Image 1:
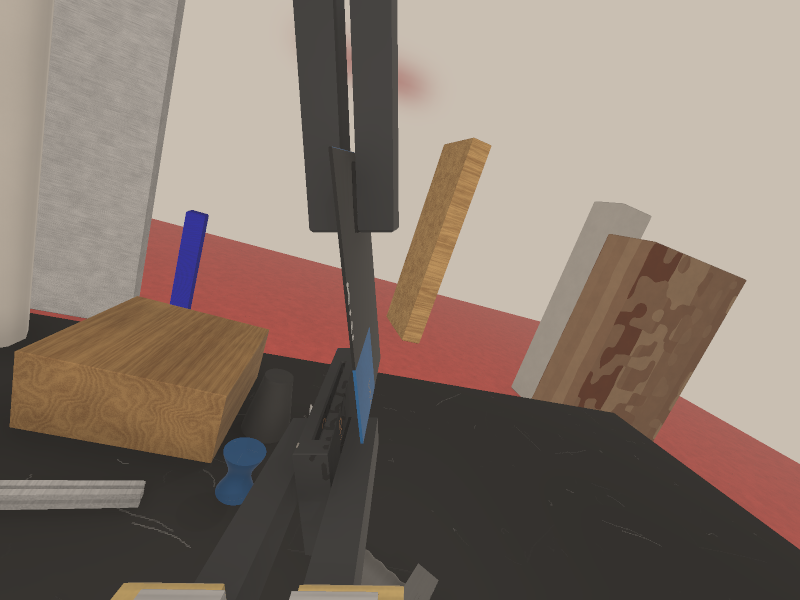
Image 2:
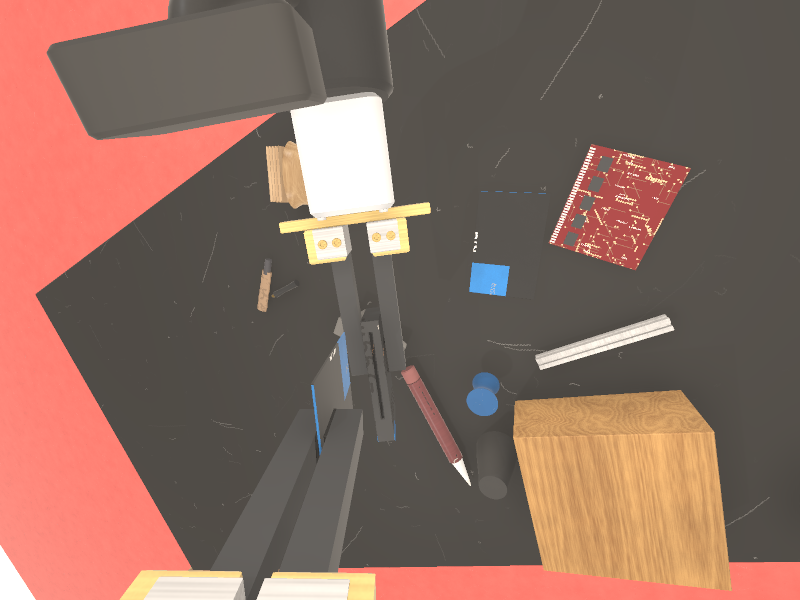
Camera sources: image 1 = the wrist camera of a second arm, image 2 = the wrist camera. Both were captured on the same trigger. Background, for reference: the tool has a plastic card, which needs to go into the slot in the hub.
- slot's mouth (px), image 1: x=332, y=393
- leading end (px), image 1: x=372, y=393
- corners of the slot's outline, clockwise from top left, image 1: x=341, y=362, x=345, y=362, x=319, y=437, x=314, y=437
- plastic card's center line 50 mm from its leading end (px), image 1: x=361, y=267
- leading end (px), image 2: x=348, y=376
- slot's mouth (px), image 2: x=376, y=376
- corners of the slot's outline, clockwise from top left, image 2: x=369, y=334, x=371, y=334, x=383, y=417, x=381, y=417
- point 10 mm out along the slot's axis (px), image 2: x=375, y=383
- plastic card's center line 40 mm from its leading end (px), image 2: x=339, y=403
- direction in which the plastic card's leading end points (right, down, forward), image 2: [-0.01, -0.12, 0.99]
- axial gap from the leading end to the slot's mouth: 2 mm
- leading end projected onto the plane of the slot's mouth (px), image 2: x=349, y=375
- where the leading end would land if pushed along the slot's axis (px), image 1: x=372, y=396

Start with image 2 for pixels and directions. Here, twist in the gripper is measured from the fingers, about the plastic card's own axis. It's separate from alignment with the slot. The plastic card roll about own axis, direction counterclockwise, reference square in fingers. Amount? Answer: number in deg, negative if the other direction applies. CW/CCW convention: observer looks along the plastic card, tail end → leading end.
5

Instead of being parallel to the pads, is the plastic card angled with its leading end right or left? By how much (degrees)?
left, 2 degrees

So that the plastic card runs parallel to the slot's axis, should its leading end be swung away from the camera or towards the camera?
towards

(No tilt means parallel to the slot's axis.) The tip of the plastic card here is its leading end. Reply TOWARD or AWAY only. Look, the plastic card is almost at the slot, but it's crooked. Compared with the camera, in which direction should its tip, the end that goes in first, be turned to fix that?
TOWARD

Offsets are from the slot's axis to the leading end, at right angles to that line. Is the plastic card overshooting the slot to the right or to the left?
left

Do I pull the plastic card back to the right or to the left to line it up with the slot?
right

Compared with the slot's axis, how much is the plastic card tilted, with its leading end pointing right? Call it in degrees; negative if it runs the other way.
0

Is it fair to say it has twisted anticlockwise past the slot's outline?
No
